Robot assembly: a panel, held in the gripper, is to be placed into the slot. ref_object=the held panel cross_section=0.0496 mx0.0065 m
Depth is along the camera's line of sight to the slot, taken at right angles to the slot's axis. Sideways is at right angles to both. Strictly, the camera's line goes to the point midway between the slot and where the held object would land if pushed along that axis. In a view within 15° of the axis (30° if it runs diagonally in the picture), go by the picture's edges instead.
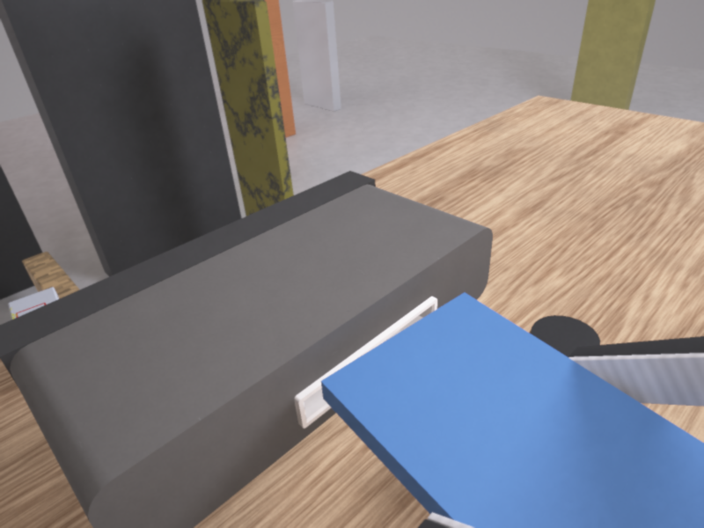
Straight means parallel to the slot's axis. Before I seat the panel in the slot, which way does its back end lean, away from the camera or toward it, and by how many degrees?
Toward the camera, by 1.6 degrees.
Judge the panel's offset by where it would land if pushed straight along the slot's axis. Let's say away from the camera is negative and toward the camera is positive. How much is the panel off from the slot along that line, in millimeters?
+5 mm
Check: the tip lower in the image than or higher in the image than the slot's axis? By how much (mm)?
higher, 7 mm
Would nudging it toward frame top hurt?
Yes
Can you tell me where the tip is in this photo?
(398, 341)
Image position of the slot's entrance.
(376, 357)
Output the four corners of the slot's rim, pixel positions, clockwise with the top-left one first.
(305, 402), (433, 305), (432, 323), (308, 420)
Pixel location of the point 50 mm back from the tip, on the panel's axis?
(571, 480)
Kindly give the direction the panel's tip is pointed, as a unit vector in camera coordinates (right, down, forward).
[-0.62, -0.44, 0.65]
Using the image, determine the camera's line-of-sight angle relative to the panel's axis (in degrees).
58.9°
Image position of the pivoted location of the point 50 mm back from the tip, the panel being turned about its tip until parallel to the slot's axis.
(588, 455)
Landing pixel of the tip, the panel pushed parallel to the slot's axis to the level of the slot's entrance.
(382, 331)
